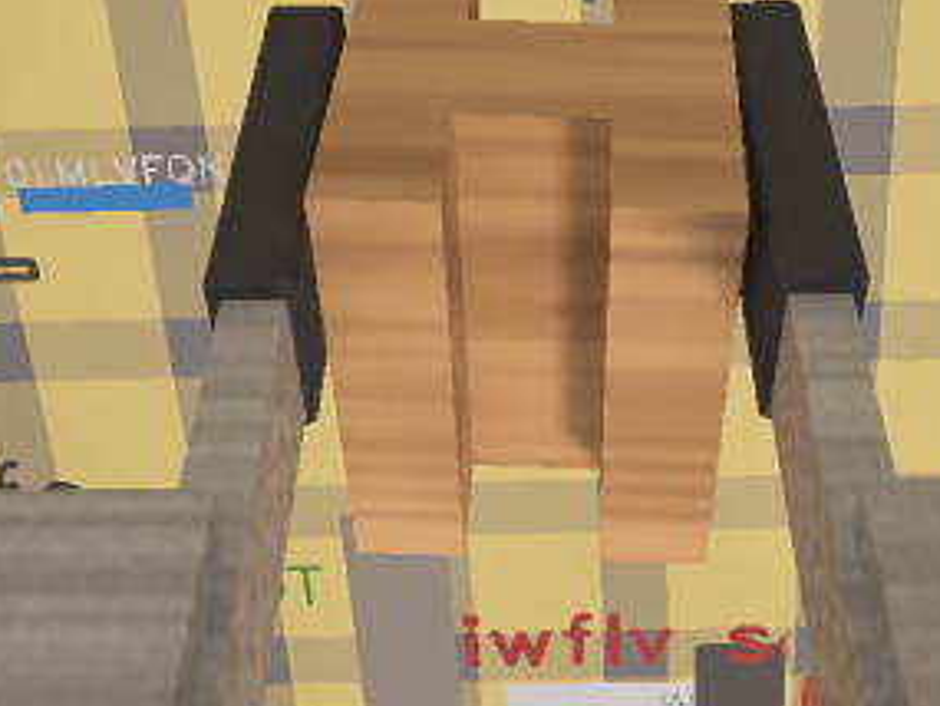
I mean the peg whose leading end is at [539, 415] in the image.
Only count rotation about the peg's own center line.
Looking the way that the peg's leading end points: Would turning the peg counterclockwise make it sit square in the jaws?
yes

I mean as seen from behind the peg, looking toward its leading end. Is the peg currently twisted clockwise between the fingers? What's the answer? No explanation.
yes

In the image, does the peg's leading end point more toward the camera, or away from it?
away
